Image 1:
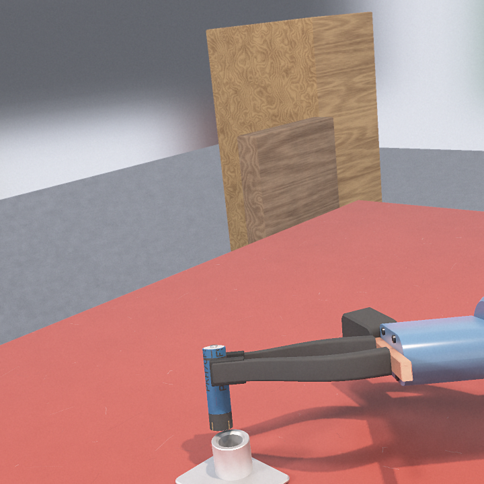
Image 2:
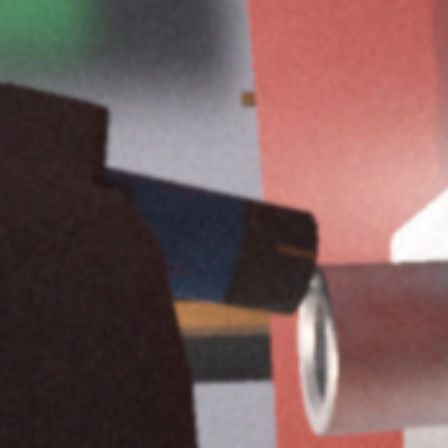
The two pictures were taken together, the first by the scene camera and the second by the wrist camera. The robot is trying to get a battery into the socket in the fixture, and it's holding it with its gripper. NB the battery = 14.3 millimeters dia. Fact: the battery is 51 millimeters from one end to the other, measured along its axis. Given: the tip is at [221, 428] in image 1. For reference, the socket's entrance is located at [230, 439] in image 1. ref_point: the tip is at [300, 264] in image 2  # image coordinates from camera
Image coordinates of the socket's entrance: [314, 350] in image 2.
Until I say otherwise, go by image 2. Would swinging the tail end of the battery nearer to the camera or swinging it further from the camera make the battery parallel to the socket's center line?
further
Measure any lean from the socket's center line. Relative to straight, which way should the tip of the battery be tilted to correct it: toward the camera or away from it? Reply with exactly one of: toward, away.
toward
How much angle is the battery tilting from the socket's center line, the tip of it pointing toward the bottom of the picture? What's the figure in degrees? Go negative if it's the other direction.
12
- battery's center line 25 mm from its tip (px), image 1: [217, 387]
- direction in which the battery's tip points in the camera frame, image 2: [0.97, 0.22, 0.09]
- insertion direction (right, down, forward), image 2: [1.00, -0.02, -0.02]
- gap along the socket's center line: 2 mm
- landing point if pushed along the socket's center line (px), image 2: [313, 263]
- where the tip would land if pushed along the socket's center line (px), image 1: [221, 430]
